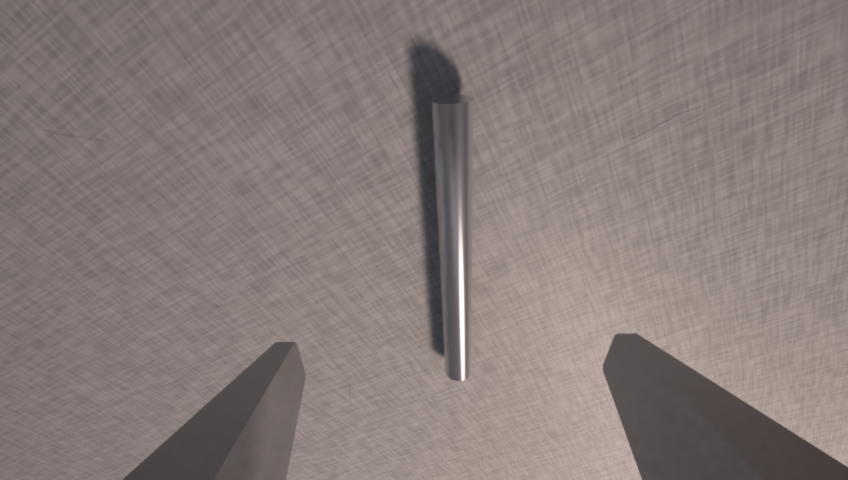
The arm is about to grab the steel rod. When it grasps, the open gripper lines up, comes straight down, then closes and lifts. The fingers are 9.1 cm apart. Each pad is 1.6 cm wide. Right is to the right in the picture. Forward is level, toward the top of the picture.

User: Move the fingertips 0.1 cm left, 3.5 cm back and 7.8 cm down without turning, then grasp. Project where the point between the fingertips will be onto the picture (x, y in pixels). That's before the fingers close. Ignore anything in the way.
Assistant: (436, 281)

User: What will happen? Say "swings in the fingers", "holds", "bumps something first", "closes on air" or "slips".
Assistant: closes on air

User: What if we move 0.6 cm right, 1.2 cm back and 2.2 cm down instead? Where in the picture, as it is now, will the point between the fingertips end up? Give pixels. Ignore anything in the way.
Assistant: (464, 326)

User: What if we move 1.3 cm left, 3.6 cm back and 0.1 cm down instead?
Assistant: (412, 420)

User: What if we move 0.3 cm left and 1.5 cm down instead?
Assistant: (443, 318)
